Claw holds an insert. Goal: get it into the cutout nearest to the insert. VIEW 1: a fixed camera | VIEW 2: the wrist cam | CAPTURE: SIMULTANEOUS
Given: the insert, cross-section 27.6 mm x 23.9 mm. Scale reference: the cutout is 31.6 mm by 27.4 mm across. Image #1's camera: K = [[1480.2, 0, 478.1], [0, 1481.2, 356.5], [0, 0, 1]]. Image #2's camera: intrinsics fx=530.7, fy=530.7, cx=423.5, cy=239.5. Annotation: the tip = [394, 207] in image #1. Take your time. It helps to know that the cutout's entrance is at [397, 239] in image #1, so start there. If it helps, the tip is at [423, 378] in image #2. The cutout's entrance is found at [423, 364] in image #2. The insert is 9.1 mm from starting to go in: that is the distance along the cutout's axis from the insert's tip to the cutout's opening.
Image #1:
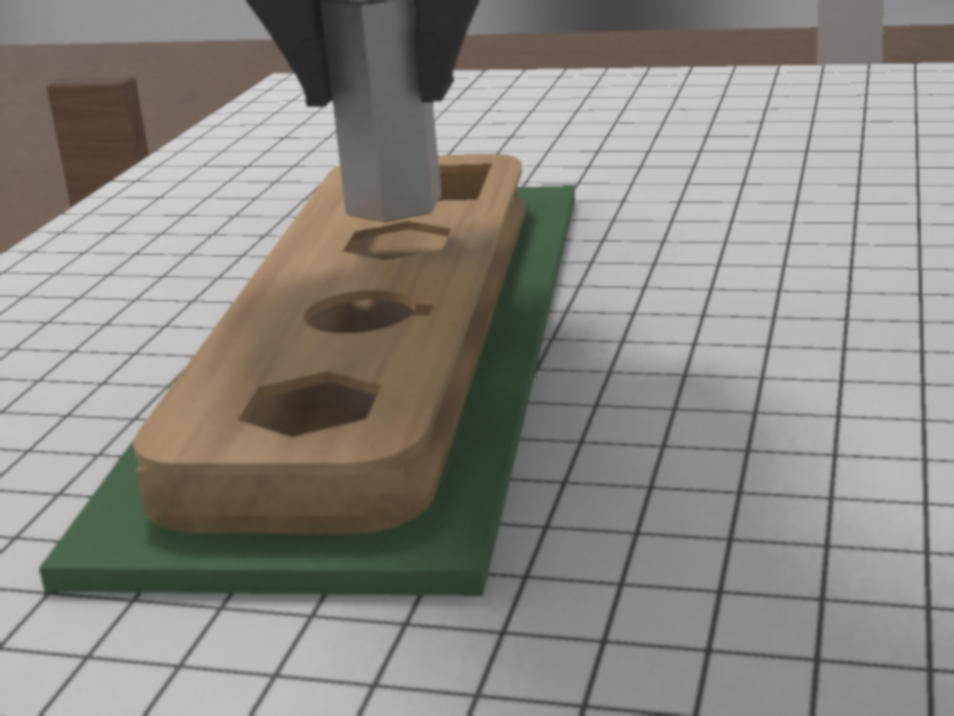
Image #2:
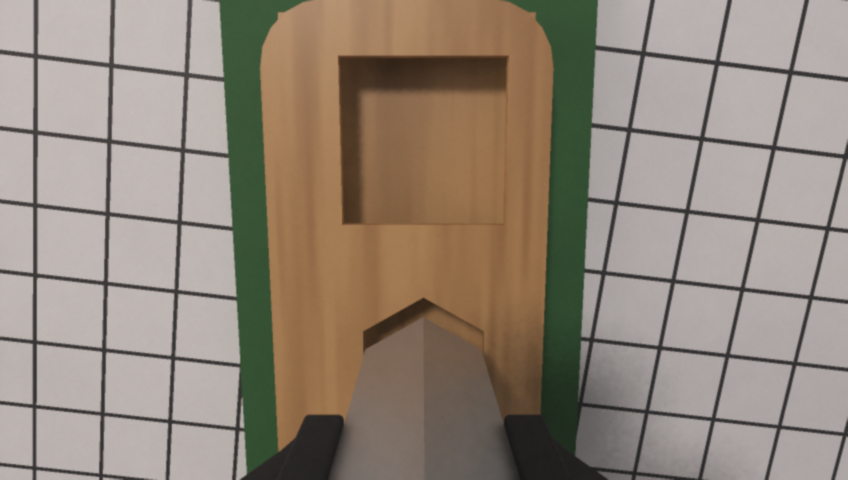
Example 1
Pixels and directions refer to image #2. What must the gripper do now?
It's lined up and straight, so slide it straight in.
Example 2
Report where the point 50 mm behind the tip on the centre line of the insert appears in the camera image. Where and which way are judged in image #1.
[375, 21]
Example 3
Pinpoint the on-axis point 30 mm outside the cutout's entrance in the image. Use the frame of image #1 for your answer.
[386, 132]
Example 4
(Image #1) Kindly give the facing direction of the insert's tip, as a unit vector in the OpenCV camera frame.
[0.07, 0.91, 0.41]
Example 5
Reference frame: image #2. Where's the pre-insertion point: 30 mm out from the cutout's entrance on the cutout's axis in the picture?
[423, 432]
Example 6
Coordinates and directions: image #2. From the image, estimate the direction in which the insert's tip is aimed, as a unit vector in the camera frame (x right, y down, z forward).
[0.00, -0.16, 0.99]
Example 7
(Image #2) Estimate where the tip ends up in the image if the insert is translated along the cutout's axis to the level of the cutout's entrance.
[423, 362]
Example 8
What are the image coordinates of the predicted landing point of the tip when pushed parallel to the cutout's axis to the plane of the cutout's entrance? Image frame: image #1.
[397, 239]
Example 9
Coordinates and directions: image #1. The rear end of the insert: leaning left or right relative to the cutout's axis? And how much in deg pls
0°
